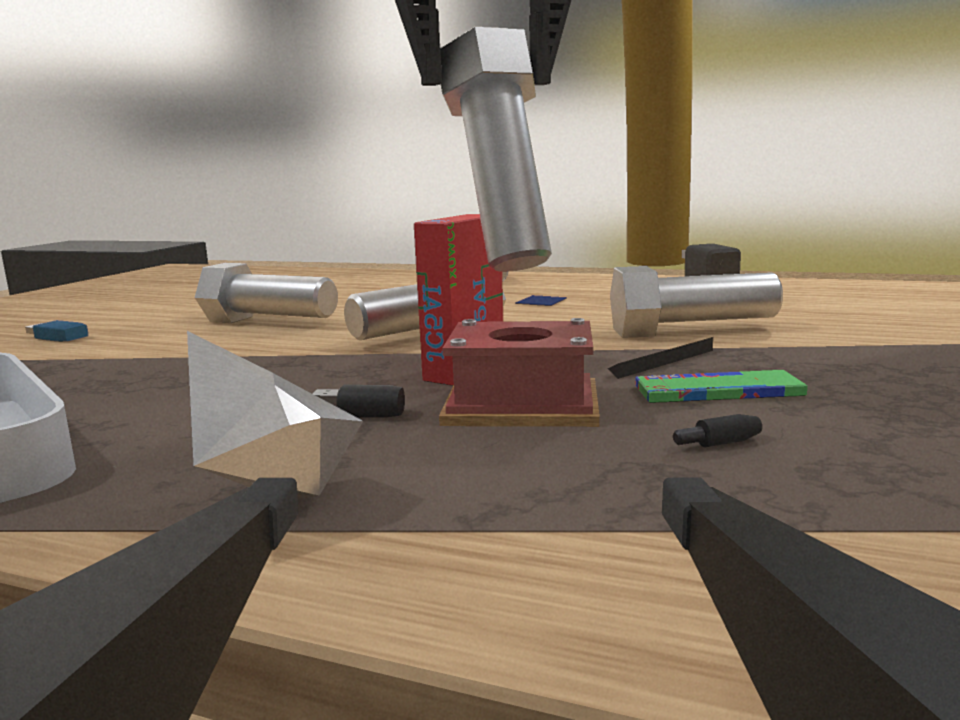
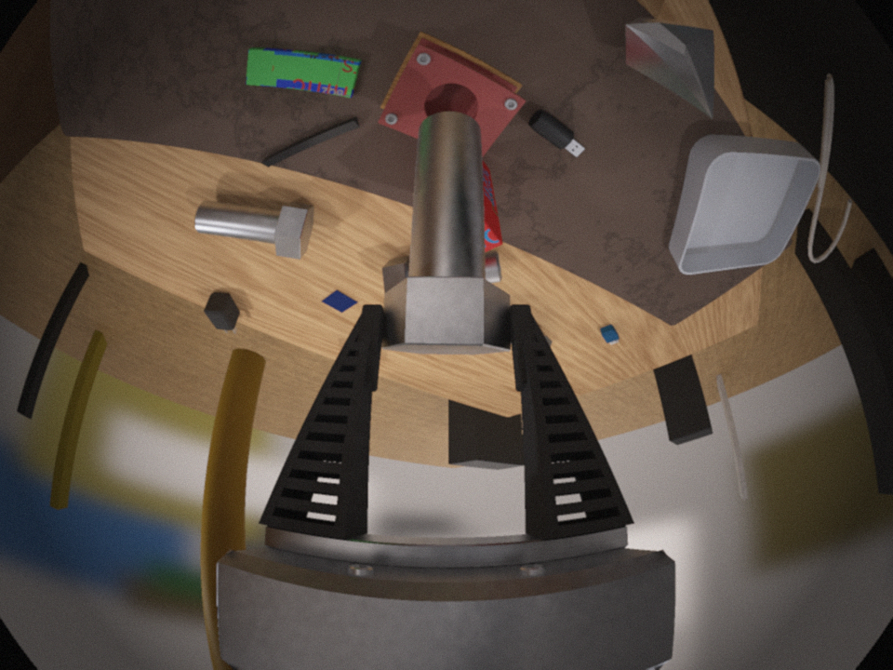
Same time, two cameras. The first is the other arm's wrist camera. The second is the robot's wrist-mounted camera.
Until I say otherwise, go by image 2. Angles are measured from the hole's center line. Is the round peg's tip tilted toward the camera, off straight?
Yes.
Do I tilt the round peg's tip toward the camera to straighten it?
No.
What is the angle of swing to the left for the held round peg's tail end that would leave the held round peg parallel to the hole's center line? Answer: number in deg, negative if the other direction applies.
-2
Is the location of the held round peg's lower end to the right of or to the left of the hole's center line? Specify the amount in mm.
left, 1 mm
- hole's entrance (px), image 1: (520, 333)
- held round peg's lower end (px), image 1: (521, 263)
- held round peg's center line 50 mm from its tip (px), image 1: (499, 146)
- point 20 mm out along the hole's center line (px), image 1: (519, 286)
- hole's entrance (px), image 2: (451, 107)
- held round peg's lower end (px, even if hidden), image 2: (449, 129)
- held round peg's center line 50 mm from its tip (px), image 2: (447, 232)
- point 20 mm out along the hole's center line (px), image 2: (451, 121)
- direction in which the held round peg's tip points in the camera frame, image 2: [0.02, -0.99, 0.13]
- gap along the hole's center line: 29 mm
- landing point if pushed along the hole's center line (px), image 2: (449, 107)
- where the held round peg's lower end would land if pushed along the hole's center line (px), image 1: (522, 333)
